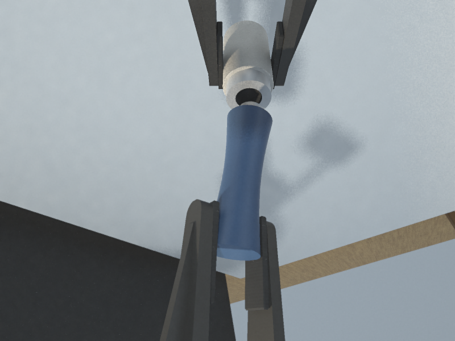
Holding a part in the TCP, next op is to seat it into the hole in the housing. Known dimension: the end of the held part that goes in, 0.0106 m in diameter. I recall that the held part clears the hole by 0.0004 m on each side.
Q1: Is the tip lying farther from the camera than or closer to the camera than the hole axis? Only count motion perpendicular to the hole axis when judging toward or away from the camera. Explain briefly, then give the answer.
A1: Tip at [251, 109], hole at [248, 98]
Gap along the axis ≈ 4.7 mm
Pushed straight in, it lands at [250, 101]
Its miss has a component of 3.6 px farther from the camera
Scale that way ≈ 1.71 px/mm
Offset = 3.6 / 1.71 = 2.1 mm
Answer: Farther
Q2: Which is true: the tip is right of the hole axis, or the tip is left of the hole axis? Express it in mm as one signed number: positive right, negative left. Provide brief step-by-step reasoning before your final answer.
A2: Tip at [251, 109], hole at [248, 98]
Gap along the axis ≈ 4.7 mm
Pushed straight in, it lands at [250, 101]
Its miss has a component of 1.7 px right
Scale that way ≈ 2.31 px/mm
Offset = 1.7 / 2.31 = 0.7 mm
Answer: 0.7
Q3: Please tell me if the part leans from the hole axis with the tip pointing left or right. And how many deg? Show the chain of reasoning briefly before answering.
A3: Tip at [251, 109]
50 mm back along its center line: [235, 219]
If it were straight, that would be at [257, 217]
The difference has a component of 22.0 px left
At about 2.92 px/mm, that's 22.0 / 2.92 = 7.5 mm
Its back end leans asin(7.5 / 50) = 9° that way, so its tip points right
Answer: Right, 9°
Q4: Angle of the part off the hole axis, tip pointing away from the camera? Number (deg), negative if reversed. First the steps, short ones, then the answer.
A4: If it were straight, the part would be seen about 45° from end-on
It's seen about 49° from end-on
Its back end leans 49 - 45 = 4° farther from the camera, so its tip points closer to the camera
Answer: -4
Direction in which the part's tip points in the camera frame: [0.14, -0.86, 0.48]
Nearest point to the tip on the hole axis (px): [249, 106]
